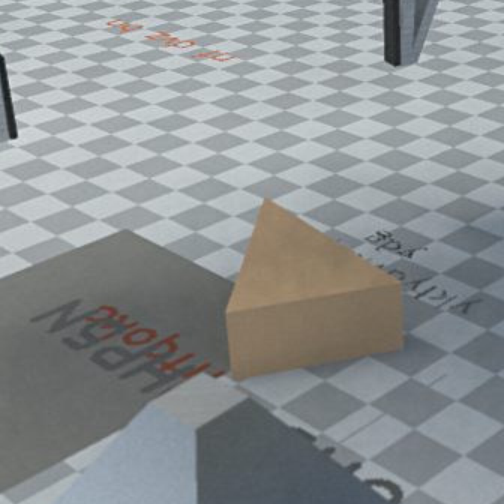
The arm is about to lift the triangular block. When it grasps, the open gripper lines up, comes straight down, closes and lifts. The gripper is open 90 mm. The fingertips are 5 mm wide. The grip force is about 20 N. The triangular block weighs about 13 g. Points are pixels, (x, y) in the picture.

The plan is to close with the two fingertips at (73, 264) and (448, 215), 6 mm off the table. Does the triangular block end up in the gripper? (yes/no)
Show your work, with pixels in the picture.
Way in: clear.
The fingers overlap it by 10 mm from their tips.
Width at the pads: 2 mm
Once gripped, the pads press on it about 20° from head-on.
Weight: about 13 g
Center of mass: (298, 292), 32 mm horizontally from the middle of where it's gripped
The pads can hold that.
Answer: yes
